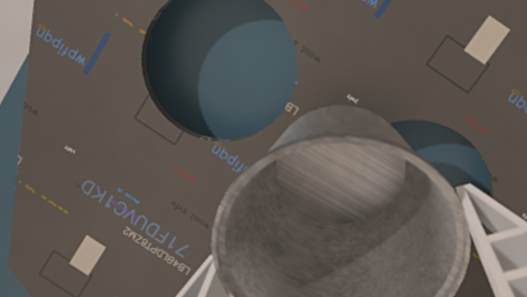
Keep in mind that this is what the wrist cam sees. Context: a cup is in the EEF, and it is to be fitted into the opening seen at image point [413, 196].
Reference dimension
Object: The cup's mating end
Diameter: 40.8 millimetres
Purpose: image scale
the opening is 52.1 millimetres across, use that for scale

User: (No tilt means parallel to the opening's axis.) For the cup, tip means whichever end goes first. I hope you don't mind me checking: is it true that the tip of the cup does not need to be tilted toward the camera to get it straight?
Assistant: Yes
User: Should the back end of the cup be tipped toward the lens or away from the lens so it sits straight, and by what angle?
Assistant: Toward the lens, 11.5°
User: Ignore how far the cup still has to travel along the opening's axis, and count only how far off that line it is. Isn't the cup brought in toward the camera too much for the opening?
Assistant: Yes
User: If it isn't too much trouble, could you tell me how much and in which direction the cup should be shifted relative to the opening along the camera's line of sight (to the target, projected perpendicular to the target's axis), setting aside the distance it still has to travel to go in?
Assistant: 16 mm away from the camera
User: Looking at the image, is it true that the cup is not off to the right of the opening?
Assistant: Yes
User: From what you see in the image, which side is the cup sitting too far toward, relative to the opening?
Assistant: The left
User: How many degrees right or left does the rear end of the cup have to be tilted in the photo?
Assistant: 2.8° left.
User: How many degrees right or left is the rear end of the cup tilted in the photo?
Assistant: 2.8° right.
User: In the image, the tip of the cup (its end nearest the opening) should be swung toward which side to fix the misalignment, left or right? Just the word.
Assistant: right
